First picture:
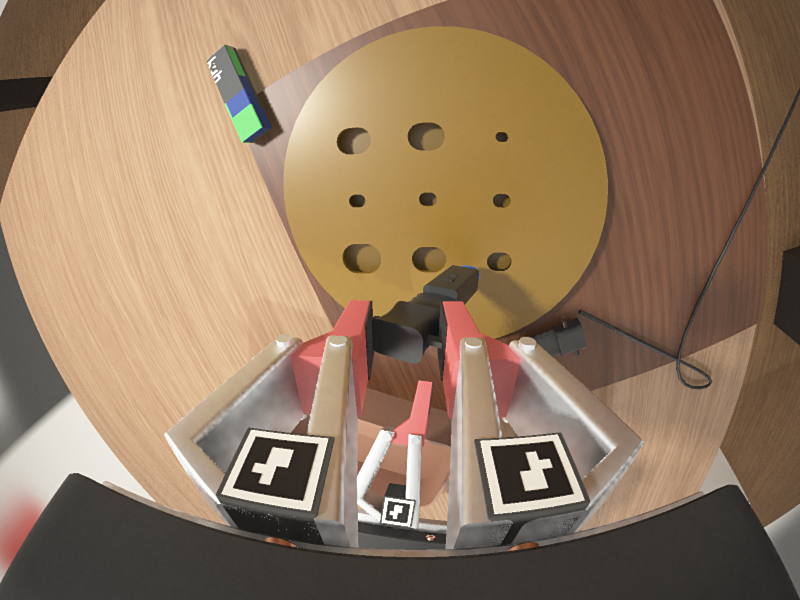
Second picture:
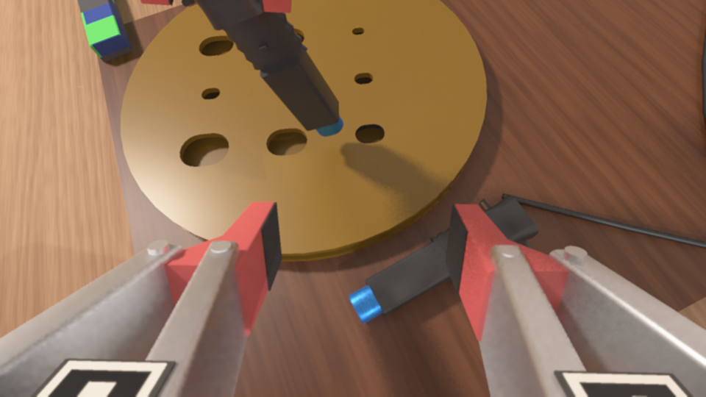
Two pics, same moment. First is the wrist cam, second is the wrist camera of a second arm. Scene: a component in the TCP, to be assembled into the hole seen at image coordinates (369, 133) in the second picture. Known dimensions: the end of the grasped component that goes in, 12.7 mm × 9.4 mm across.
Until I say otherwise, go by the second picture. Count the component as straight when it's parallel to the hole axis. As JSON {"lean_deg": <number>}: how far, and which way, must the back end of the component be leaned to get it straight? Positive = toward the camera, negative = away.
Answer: {"lean_deg": 2}
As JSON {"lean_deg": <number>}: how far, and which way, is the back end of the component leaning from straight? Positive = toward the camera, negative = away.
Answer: {"lean_deg": -2}
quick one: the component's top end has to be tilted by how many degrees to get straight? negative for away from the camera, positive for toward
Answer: +2°
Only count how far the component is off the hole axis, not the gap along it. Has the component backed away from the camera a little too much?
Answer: No
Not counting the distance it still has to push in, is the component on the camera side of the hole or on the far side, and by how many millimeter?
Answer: On the camera side, 3 mm.
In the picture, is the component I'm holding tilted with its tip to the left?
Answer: No
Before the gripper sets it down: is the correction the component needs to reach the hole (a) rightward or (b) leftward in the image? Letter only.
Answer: a
